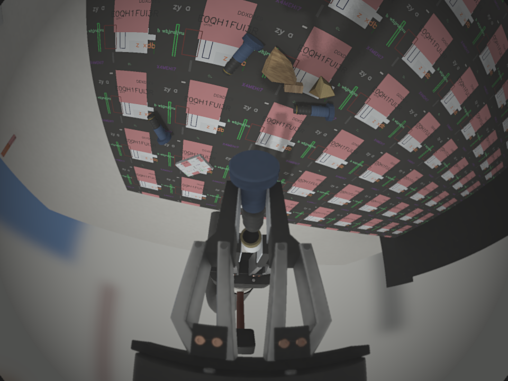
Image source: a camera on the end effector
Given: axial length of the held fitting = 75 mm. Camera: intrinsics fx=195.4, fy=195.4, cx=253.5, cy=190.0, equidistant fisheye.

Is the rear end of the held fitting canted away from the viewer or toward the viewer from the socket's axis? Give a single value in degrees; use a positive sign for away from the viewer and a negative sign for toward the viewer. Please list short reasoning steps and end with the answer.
Tip at [253, 225]
50 mm back along its center line: [253, 189]
If it were straight, that would be at [249, 196]
The difference has a component of 7.2 px away from the viewer
At about 1.08 px/mm, that's 7.2 / 1.08 = 6.7 mm
Its rear end leans asin(6.7 / 50) = 8° that way, so its tip points toward the viewer
Answer: 8
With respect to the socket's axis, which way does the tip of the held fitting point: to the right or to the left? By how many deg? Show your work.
Tip at [253, 225]
50 mm back along its center line: [253, 189]
If it were straight, that would be at [249, 196]
The difference has a component of 5.6 px to the right
At about 1.31 px/mm, that's 5.6 / 1.31 = 4.3 mm
Its rear end leans asin(4.3 / 50) = 5° that way, so its tip points to the left
Answer: 5 degrees left
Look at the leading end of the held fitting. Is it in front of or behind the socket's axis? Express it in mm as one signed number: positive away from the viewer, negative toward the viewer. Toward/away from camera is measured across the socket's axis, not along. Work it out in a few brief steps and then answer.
Tip at [253, 225], socket at [250, 235]
Gap along the axis ≈ 14.5 mm
Pushed straight in, it lands at [253, 231]
Its miss has a component of 4.2 px away from the viewer
Scale that way ≈ 0.89 px/mm
Offset = 4.2 / 0.89 = 4.7 mm
Answer: 4.7
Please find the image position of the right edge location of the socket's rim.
[259, 234]
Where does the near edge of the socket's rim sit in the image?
[251, 243]
